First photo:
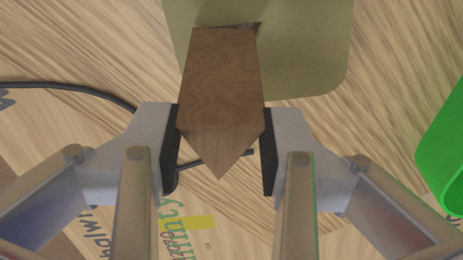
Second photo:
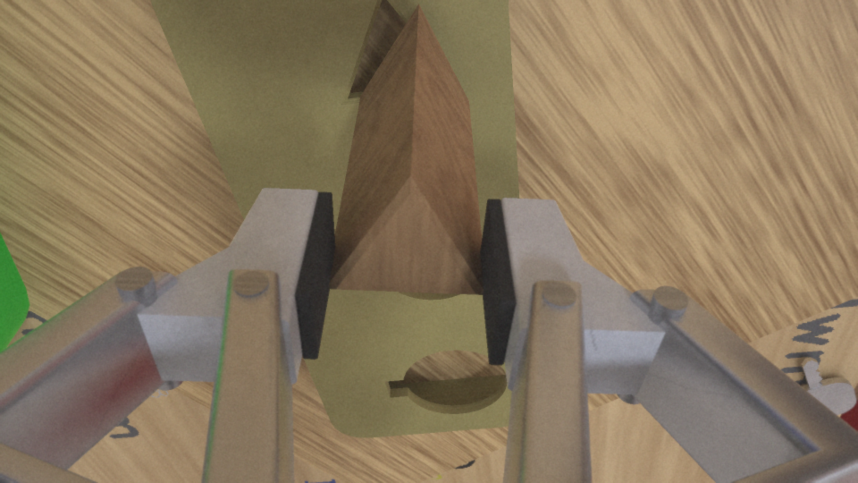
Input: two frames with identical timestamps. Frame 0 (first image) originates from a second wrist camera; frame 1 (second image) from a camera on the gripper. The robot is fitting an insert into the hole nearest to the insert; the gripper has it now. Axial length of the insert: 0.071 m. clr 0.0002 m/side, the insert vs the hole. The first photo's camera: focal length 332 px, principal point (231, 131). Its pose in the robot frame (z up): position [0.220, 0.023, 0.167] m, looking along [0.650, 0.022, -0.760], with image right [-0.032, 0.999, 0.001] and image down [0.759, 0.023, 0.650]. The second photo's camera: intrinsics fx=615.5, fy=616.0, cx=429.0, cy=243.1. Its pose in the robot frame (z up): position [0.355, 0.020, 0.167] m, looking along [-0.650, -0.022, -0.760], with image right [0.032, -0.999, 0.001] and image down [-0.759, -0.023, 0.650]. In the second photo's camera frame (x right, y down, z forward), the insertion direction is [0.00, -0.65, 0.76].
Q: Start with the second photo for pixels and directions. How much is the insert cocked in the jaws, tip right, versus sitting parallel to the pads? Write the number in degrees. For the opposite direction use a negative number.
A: 0
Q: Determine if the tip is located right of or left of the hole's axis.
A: Right
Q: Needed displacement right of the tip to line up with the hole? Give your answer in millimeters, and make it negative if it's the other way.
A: -5.1
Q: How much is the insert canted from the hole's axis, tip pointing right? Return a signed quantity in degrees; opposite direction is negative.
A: 0
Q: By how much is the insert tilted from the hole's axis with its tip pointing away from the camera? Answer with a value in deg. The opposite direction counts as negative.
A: 0
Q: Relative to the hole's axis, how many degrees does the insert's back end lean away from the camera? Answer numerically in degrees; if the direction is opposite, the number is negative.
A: 0
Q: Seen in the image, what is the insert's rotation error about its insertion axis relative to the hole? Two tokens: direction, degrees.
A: clockwise 11
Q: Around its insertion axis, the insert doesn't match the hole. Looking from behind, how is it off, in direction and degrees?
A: Clockwise by 11°
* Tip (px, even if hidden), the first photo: (223, 43)
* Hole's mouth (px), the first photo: (234, 43)
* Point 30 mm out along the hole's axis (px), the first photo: (234, 77)
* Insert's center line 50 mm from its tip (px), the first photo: (221, 107)
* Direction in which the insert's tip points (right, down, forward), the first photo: [-0.01, -0.65, 0.76]
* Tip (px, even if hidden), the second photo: (416, 66)
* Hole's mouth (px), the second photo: (395, 63)
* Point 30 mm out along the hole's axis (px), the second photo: (389, 125)
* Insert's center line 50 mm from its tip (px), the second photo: (410, 185)
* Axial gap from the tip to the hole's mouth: 1.2 mm
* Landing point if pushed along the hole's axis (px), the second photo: (416, 64)
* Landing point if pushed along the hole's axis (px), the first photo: (223, 42)
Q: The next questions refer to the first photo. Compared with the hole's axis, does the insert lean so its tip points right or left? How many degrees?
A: 0 deg
